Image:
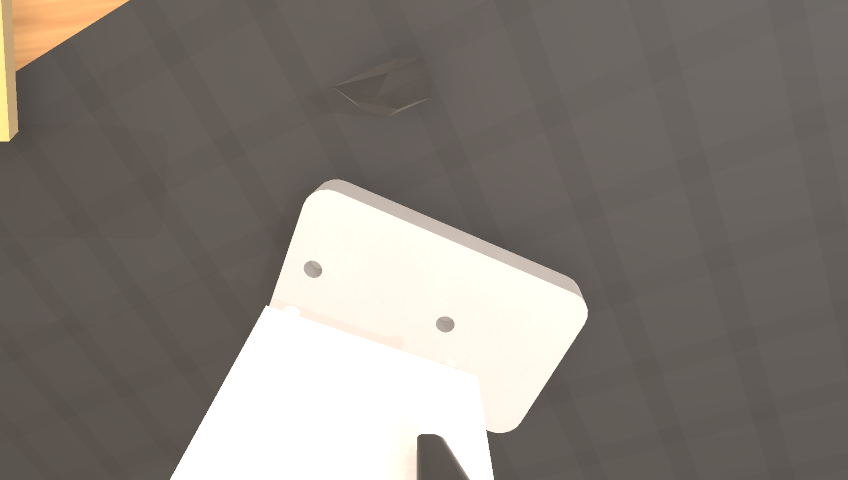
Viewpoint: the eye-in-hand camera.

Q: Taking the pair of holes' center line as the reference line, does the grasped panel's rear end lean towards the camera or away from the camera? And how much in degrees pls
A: 0°
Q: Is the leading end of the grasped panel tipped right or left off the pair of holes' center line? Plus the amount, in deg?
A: 6° left
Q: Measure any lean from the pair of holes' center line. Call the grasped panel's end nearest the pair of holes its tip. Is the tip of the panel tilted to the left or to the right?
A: The tip is tilted to the left.
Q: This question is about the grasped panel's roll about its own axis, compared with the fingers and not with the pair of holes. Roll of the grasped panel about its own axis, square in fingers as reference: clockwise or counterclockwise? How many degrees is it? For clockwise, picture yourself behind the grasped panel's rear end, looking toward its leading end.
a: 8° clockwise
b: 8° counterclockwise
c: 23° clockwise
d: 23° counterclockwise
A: c
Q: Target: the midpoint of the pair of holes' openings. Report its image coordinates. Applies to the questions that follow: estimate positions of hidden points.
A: (379, 297)
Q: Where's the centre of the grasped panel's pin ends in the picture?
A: (371, 339)
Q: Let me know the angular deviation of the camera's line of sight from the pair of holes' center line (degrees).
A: 30
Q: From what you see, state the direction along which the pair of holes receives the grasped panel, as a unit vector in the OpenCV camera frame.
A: [0.09, -0.37, 0.93]
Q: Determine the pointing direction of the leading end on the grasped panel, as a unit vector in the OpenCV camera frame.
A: [0.00, -0.40, 0.91]
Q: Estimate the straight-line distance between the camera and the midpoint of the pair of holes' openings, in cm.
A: 14.9 cm
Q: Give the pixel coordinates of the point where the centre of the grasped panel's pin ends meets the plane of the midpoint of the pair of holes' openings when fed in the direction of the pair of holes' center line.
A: (385, 298)
